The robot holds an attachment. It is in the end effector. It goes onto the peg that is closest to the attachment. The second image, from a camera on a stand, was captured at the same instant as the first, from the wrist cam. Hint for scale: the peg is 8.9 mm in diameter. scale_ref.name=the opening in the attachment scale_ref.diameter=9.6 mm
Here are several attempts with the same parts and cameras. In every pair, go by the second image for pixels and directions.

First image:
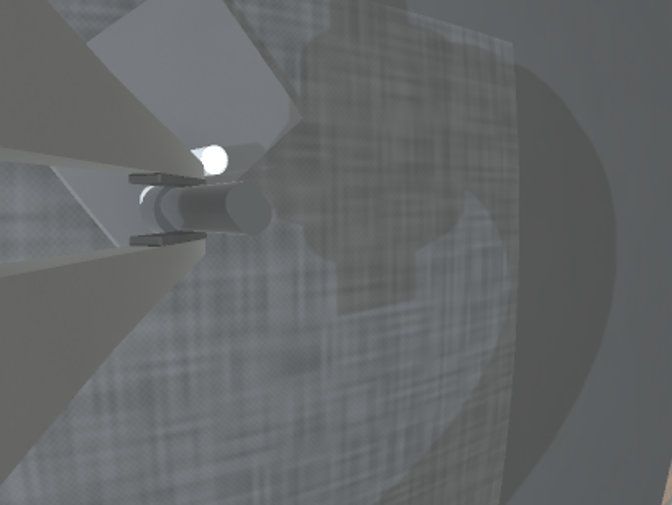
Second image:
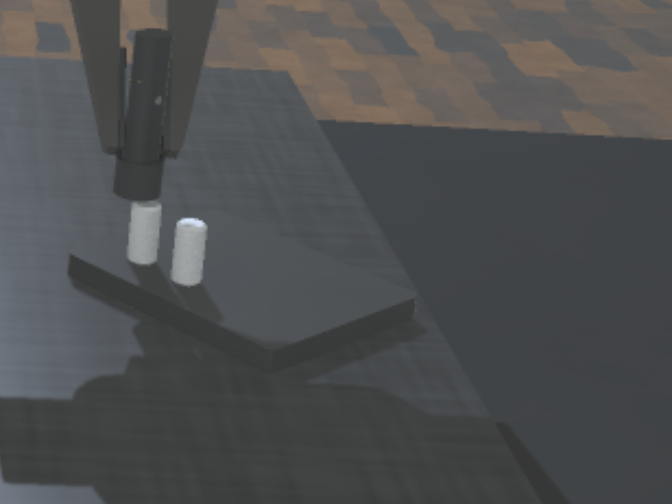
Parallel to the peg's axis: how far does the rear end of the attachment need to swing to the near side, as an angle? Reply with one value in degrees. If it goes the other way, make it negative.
0
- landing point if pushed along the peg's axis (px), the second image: [136, 198]
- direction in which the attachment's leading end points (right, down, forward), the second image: [-0.08, 0.94, 0.33]
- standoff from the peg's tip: 1.9 mm

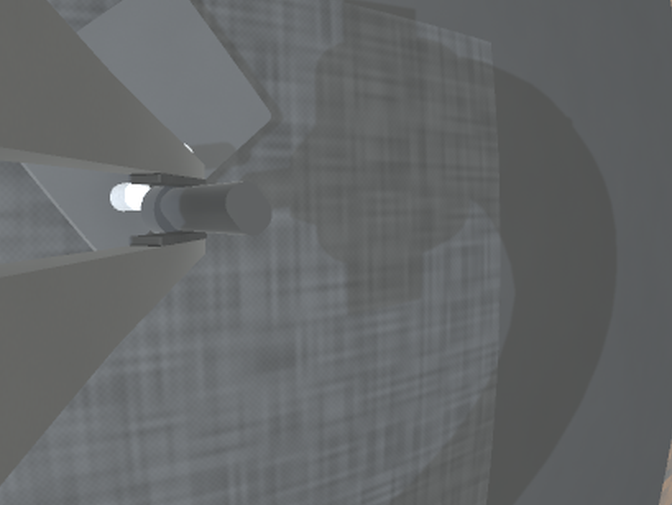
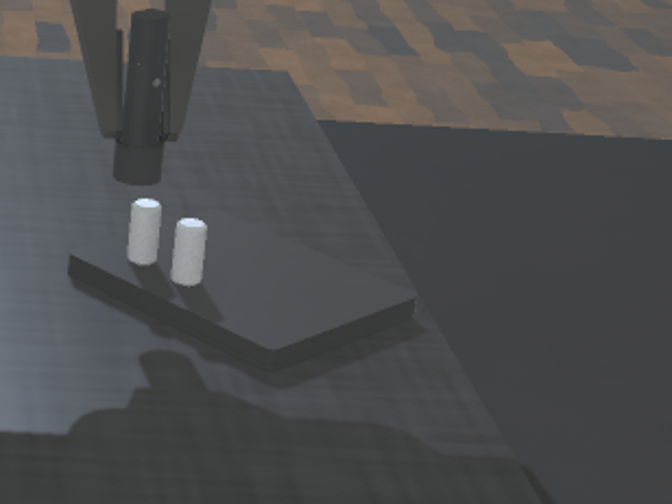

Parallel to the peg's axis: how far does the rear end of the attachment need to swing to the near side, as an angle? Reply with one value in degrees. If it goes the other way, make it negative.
0
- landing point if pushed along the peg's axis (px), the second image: [133, 207]
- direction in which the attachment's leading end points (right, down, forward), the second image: [-0.05, 0.94, 0.33]
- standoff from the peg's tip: 9.7 mm

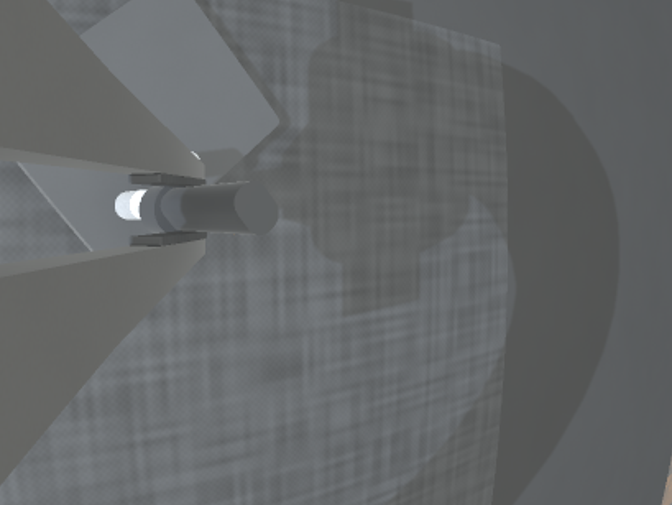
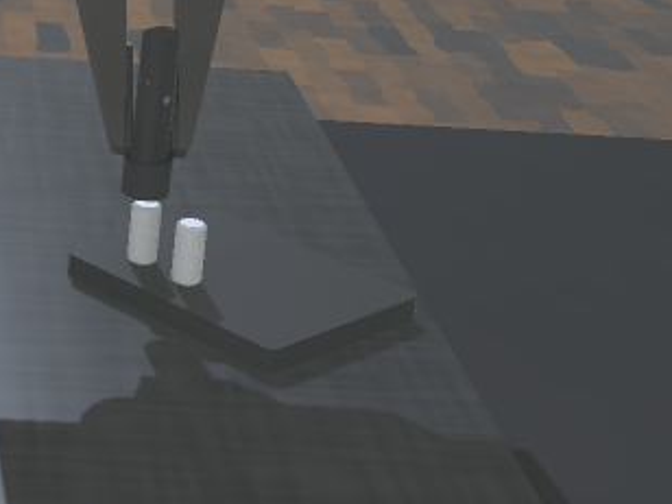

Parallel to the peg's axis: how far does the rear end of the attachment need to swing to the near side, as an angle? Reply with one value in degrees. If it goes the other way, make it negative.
-3
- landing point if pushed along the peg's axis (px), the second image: [143, 207]
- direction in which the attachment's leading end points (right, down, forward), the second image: [-0.07, 0.92, 0.38]
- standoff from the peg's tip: 5.0 mm

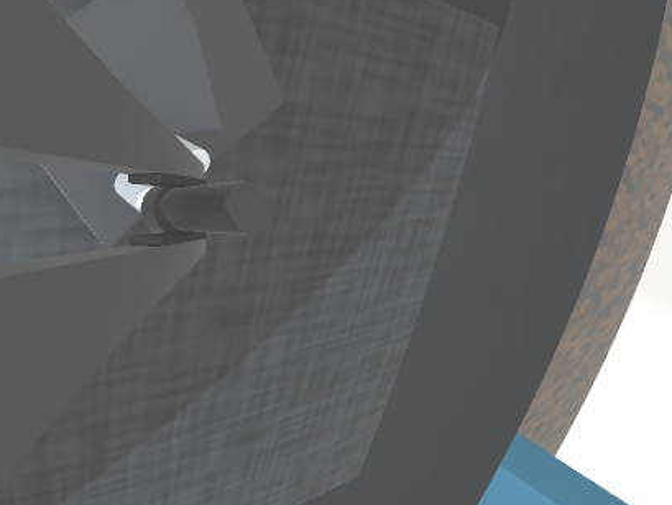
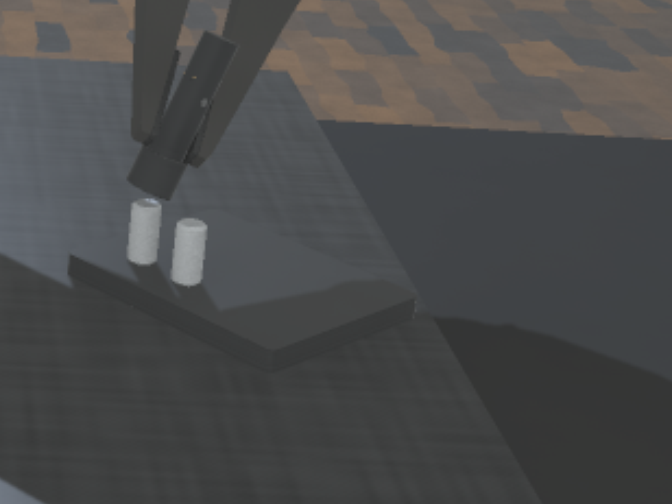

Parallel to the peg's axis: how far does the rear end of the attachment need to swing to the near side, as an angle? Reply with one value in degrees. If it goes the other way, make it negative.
12
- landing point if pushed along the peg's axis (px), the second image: [146, 205]
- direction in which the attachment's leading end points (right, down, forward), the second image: [-0.42, 0.90, 0.14]
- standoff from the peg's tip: 4.9 mm
